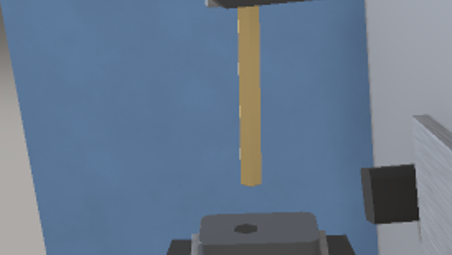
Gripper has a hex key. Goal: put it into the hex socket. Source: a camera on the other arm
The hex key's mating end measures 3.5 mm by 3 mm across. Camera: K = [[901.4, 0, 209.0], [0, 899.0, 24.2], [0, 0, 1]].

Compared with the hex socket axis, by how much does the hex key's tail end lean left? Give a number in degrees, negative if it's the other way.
-1

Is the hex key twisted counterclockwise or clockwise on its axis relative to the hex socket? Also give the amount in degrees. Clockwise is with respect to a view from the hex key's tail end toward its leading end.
Hard to tell from this view: probably between 11 degrees clockwise and 22 degrees counterclockwise. I'd look again from closer, or from another side.

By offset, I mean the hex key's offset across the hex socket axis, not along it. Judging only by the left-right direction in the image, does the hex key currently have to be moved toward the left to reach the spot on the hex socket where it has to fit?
Yes

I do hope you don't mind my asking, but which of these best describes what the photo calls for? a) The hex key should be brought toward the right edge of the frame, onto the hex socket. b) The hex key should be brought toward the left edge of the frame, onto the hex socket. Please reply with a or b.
b

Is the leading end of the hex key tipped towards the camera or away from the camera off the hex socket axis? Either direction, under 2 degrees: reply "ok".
away

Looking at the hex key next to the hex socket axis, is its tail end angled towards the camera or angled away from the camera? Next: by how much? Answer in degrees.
towards, 6 degrees

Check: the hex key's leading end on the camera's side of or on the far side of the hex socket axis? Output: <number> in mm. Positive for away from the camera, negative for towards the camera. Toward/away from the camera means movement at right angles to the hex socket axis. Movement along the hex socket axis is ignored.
0

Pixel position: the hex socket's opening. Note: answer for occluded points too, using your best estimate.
(246, 228)

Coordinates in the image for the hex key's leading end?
(251, 182)

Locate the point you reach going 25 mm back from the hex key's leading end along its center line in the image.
(248, 22)

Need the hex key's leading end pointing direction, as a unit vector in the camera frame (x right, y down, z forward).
[0.03, 0.96, 0.27]

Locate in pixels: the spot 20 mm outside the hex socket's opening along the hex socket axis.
(240, 100)

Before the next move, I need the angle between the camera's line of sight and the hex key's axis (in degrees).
64 degrees

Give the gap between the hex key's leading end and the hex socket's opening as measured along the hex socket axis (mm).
7 mm

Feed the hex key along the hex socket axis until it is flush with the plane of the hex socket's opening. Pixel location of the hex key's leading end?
(252, 228)

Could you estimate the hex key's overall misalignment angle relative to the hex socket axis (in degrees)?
6 degrees
